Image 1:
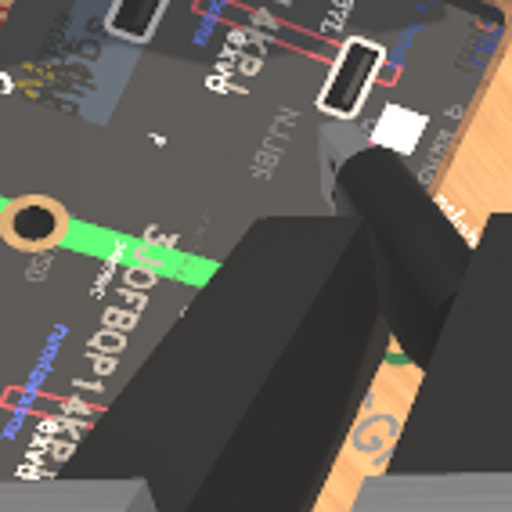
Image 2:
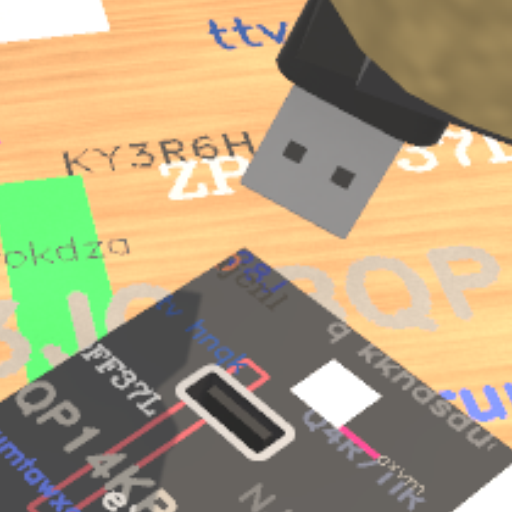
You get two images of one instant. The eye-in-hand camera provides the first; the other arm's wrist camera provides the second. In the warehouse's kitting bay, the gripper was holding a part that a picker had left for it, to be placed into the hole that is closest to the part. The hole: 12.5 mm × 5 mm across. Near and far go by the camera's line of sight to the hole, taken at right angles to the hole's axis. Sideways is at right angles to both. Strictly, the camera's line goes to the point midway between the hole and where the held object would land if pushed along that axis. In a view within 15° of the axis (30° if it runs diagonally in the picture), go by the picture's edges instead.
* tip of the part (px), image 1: (335, 155)
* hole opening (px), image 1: (351, 78)
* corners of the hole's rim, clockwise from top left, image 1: (352, 41), (380, 52), (349, 114), (322, 104)
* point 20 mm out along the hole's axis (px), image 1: (335, 111)
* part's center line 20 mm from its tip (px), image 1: (390, 233)
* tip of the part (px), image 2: (294, 206)
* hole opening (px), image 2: (234, 411)
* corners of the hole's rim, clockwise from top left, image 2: (182, 390), (212, 370), (287, 433), (257, 455)
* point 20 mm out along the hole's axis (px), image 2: (250, 297)
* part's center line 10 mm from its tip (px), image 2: (343, 122)
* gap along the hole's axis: 33.2 mm
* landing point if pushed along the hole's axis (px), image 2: (260, 409)
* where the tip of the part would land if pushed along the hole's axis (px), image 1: (361, 92)
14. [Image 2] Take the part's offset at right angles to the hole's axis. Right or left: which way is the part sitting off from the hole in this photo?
right
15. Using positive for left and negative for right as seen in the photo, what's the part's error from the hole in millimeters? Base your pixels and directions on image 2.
-3.0 mm
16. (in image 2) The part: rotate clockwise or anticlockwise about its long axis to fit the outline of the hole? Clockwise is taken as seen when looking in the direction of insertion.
clockwise
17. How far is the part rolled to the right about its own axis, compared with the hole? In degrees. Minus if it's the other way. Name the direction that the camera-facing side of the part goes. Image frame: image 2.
27
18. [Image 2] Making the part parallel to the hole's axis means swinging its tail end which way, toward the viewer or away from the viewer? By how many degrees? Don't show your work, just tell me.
23° toward
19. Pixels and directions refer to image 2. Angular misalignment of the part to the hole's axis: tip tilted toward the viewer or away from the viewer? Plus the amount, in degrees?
23° toward
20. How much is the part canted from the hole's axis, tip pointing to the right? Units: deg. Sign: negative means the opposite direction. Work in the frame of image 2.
-20
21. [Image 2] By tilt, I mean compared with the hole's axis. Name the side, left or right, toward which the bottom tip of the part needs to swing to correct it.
right
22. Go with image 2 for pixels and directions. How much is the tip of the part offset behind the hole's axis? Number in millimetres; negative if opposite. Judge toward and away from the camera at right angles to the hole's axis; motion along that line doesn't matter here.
1.0
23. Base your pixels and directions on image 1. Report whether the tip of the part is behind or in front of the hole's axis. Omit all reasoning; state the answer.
behind
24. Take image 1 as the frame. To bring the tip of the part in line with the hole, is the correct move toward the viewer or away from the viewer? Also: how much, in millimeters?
1.8 mm toward
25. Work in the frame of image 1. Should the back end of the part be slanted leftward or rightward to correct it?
It should be slanted leftward.
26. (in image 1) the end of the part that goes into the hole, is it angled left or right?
left
